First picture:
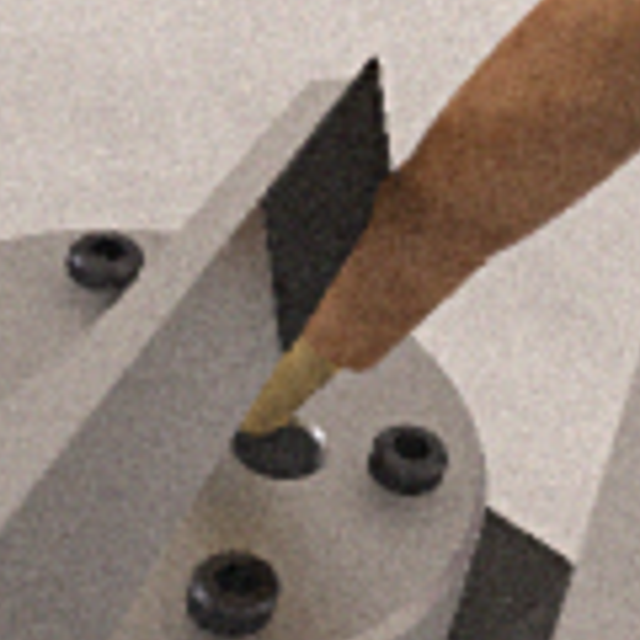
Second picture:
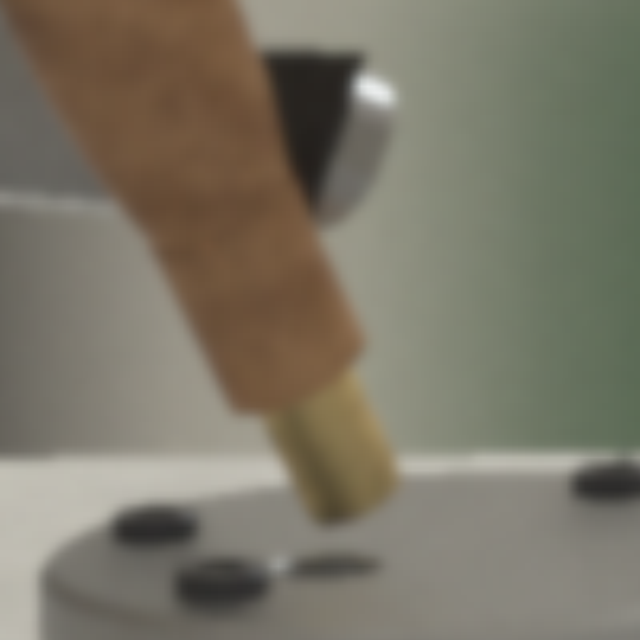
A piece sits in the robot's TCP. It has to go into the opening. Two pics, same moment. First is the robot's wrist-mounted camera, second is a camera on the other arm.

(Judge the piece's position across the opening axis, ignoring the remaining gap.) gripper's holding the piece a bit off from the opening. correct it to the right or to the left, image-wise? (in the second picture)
to the left
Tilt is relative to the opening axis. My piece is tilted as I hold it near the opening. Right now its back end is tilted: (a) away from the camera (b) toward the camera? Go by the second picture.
b
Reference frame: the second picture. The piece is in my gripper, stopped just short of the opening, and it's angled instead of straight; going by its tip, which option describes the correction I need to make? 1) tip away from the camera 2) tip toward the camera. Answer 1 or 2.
2
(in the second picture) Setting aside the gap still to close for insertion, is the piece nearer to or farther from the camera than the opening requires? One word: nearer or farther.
farther
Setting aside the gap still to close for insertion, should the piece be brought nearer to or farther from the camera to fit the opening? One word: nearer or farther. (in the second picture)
nearer
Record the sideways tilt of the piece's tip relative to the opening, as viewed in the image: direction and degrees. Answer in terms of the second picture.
Right, 22.8°
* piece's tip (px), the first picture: (246, 397)
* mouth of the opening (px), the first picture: (279, 445)
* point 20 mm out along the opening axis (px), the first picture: (342, 235)
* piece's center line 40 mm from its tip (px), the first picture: (574, 90)
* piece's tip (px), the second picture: (356, 497)
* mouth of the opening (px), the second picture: (326, 566)
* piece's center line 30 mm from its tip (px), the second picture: (186, 141)
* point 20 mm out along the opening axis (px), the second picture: (326, 284)
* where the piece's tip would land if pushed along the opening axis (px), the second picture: (356, 555)
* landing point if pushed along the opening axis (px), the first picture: (233, 442)
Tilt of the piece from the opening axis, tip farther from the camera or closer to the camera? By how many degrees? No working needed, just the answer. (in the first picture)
farther, 5.5°
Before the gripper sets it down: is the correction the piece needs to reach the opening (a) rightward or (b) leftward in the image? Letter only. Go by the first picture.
a
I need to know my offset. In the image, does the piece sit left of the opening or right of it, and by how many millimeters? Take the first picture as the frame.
Left of it, 4 mm
